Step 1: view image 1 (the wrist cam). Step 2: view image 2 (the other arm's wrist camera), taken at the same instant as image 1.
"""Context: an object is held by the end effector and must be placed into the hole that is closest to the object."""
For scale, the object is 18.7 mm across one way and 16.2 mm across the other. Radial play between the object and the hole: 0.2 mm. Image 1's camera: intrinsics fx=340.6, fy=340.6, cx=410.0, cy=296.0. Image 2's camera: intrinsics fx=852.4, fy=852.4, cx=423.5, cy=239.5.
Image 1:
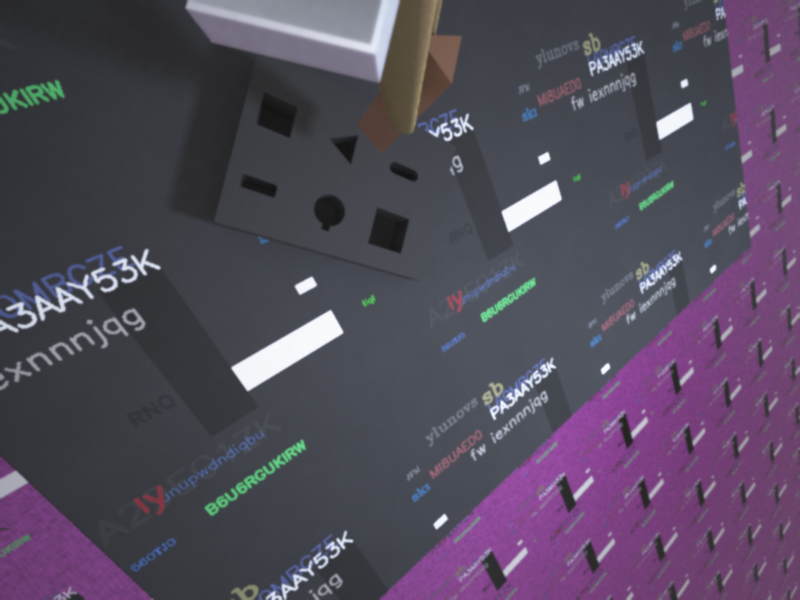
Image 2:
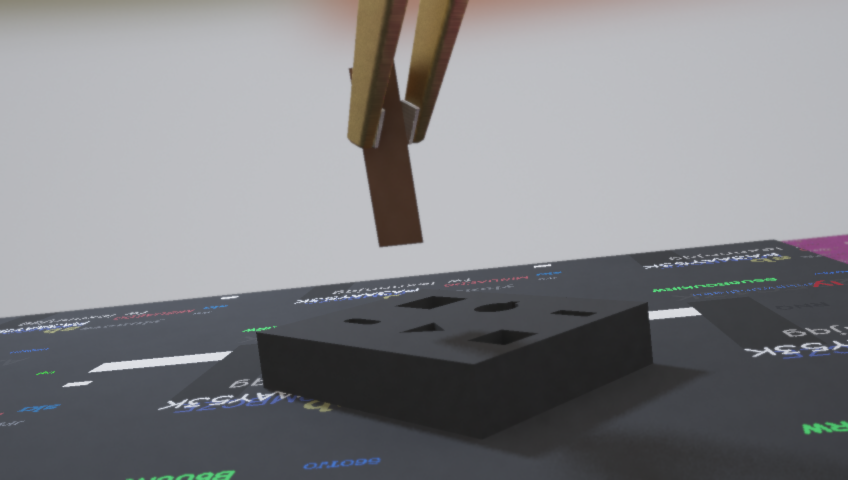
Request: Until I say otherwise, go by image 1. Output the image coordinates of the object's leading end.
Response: [375, 133]

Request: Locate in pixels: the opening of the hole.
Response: [346, 146]

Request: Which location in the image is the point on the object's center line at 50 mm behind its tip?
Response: [417, 83]

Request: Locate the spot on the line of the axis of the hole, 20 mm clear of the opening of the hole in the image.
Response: [355, 136]

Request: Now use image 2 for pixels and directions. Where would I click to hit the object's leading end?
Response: [405, 242]

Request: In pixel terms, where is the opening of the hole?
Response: [426, 328]

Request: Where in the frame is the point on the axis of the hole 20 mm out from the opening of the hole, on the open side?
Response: [420, 279]

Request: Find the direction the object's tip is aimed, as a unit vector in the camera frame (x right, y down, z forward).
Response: [0.16, 0.97, 0.17]

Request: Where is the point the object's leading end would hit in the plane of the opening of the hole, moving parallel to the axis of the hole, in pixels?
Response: [415, 327]

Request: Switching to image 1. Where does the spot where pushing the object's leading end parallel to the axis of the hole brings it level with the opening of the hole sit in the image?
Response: [356, 151]

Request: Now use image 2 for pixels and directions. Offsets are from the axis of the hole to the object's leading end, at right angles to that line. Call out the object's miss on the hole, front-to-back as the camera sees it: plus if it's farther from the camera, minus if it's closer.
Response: +5 mm

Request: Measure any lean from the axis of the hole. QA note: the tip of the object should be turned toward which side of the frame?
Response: Left

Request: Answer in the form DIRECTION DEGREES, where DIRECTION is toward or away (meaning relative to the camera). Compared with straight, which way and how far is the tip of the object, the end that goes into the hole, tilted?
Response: away 4

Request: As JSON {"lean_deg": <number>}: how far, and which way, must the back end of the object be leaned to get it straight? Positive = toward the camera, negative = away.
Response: {"lean_deg": -4}

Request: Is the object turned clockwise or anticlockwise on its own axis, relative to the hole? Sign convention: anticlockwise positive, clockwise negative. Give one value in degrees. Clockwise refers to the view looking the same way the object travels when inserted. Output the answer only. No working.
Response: 1

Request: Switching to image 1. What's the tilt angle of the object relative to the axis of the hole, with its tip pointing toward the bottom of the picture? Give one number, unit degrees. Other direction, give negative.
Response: 5

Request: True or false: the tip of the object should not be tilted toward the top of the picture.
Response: False
